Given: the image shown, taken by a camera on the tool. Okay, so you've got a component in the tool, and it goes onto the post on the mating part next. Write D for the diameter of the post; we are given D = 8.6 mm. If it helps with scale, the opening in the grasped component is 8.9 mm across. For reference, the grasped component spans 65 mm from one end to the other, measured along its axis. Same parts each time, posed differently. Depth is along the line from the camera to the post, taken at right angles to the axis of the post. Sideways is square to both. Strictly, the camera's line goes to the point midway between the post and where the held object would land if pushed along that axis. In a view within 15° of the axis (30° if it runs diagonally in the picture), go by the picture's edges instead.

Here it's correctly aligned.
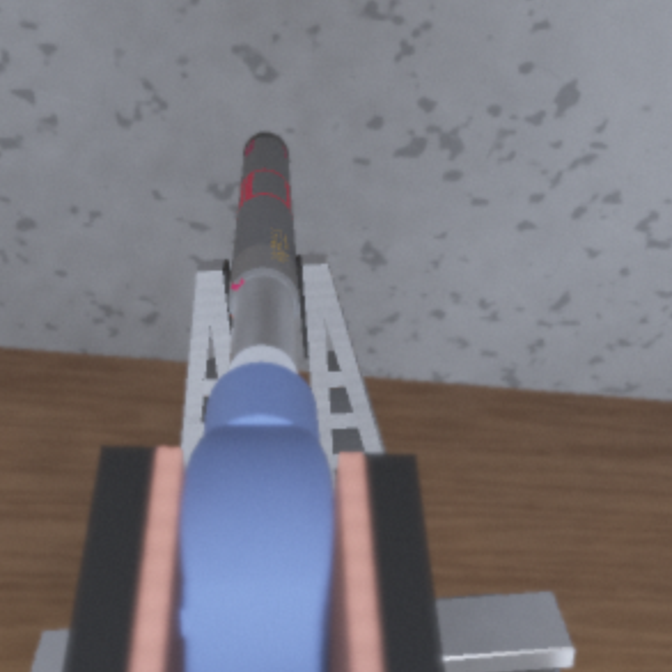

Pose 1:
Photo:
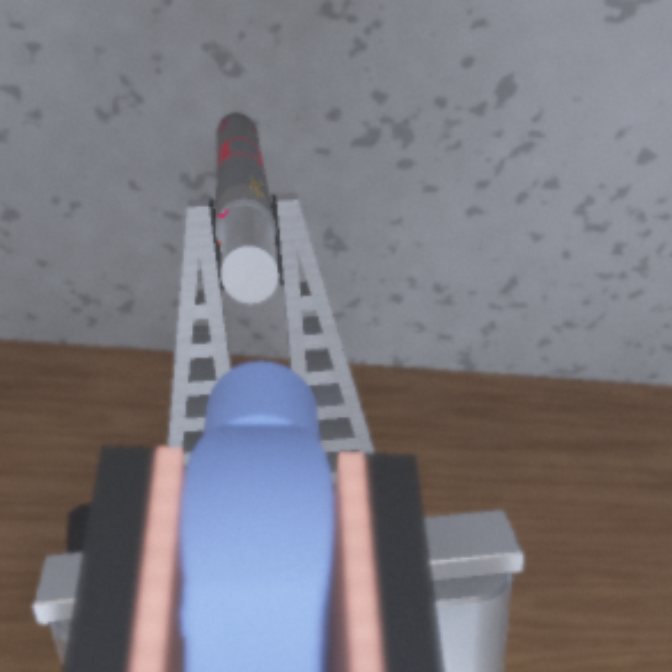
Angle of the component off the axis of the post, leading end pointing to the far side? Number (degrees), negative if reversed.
-2

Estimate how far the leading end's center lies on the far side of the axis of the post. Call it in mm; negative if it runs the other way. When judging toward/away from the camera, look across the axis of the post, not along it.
3.7

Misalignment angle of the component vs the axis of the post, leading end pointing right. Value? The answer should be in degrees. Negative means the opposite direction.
3

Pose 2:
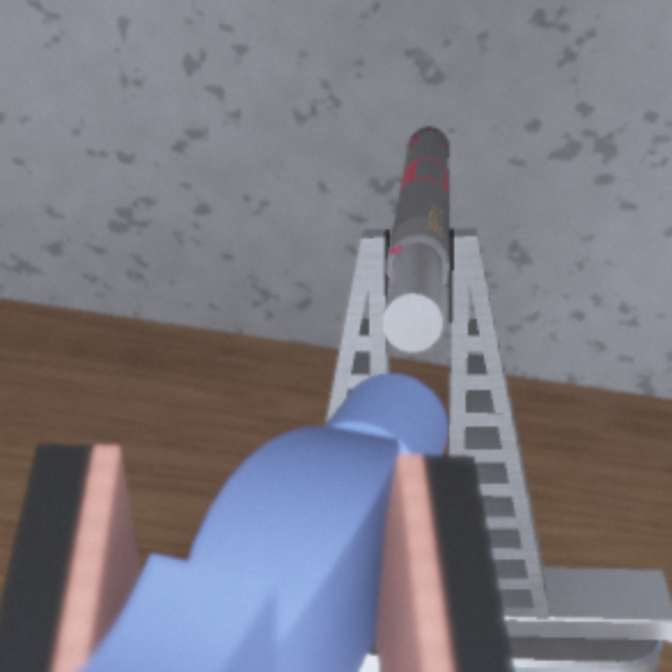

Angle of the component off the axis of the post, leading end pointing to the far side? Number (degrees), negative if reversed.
0

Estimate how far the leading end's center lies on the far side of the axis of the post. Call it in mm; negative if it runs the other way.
0.9

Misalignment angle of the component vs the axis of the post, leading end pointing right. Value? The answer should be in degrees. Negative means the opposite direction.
12

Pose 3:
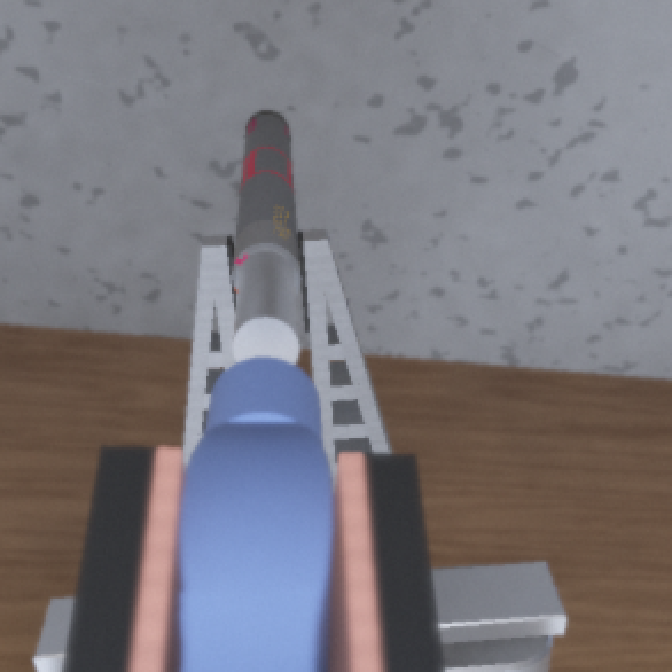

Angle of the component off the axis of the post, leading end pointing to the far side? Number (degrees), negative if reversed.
0

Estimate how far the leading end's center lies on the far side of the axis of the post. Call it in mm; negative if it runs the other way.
0.0

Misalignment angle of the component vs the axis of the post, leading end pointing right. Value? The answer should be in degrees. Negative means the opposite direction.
1

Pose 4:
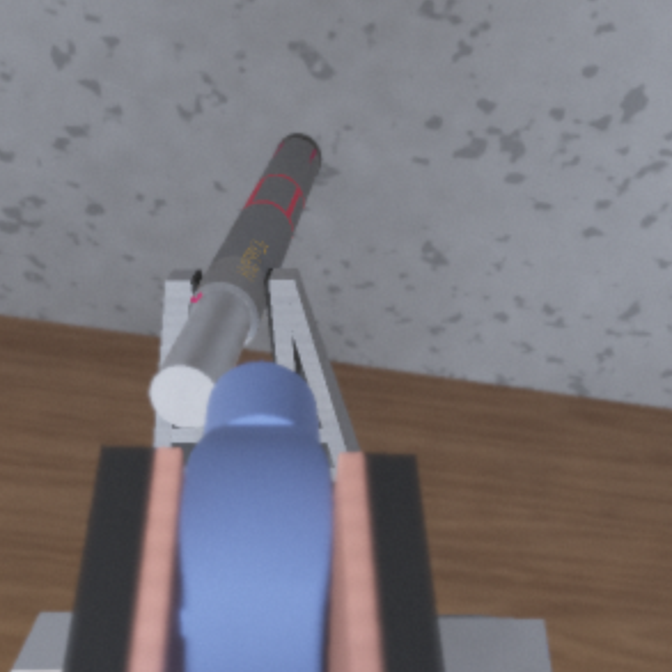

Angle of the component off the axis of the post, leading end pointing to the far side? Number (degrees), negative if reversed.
4

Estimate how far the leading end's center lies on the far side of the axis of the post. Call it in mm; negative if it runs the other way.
-6.8

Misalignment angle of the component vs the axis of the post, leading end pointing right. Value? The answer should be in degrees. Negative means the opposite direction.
-7

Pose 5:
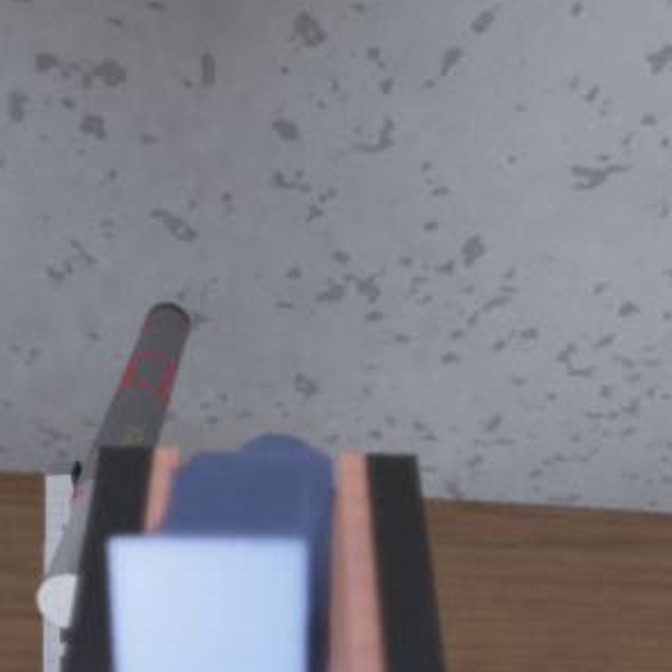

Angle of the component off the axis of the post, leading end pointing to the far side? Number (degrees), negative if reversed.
13

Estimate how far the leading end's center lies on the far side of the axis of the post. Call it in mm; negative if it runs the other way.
-25.8

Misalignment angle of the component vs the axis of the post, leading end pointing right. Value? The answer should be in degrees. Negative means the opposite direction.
6

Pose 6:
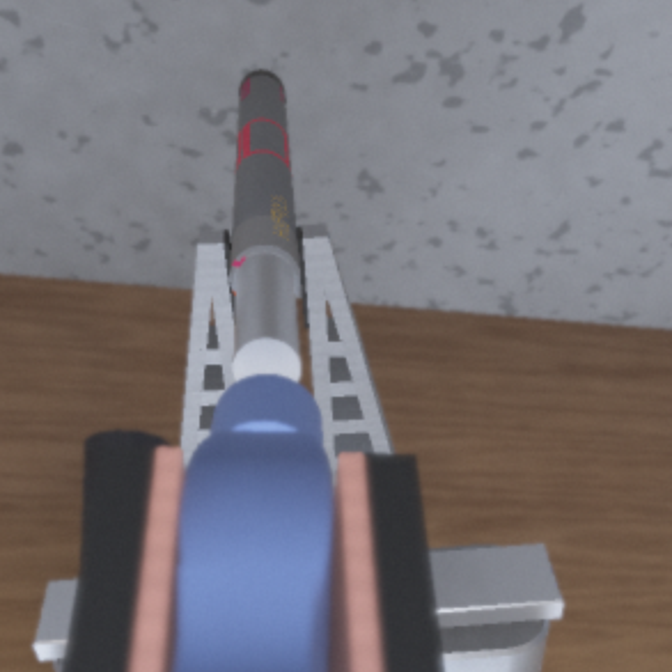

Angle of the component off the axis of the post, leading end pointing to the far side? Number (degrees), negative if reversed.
9

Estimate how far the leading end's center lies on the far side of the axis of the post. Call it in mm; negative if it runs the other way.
0.0

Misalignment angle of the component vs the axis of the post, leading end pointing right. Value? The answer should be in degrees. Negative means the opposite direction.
2

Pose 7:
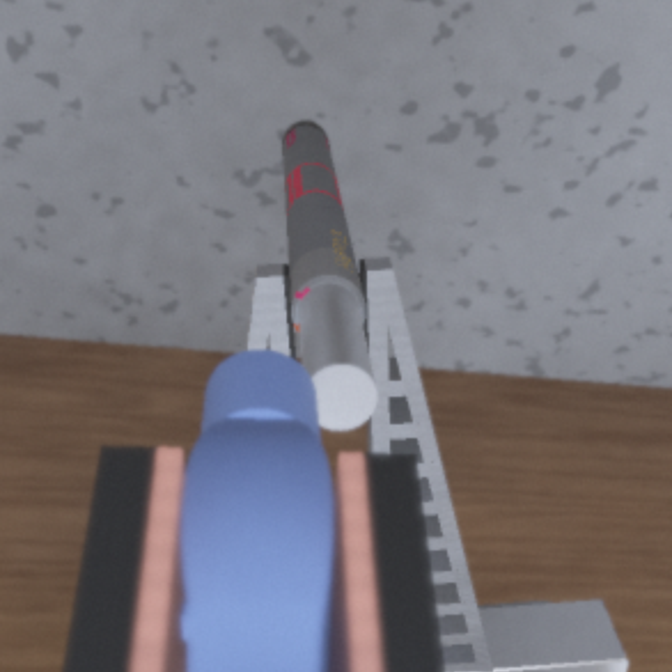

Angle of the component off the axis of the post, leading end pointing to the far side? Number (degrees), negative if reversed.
-2

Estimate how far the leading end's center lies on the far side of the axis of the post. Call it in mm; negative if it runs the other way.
-1.2

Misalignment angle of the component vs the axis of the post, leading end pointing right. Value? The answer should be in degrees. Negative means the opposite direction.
0
